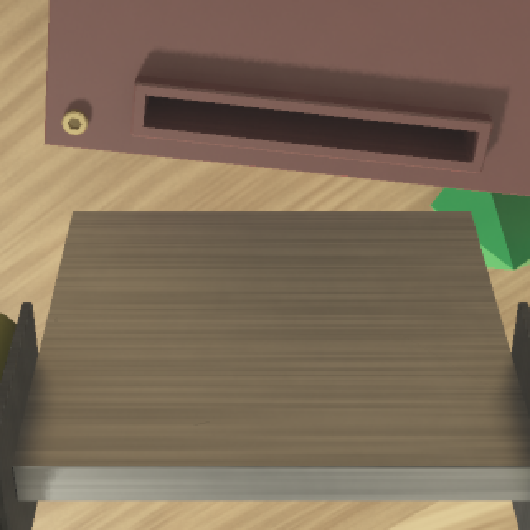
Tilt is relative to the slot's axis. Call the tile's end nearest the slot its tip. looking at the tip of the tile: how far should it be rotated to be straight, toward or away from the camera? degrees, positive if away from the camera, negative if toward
+2°
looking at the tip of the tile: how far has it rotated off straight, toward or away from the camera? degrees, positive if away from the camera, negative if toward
-2°
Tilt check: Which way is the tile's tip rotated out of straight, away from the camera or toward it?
The tip is rotated 2° toward the camera.
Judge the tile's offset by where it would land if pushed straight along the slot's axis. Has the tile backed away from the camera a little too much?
No
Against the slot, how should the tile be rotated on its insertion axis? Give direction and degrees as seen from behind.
Clockwise 7°
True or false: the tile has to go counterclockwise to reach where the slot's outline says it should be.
False.
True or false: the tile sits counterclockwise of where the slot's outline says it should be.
True.
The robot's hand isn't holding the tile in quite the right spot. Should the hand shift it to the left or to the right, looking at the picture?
It should shift it to the right.
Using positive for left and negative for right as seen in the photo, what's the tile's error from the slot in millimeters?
+7.3 mm
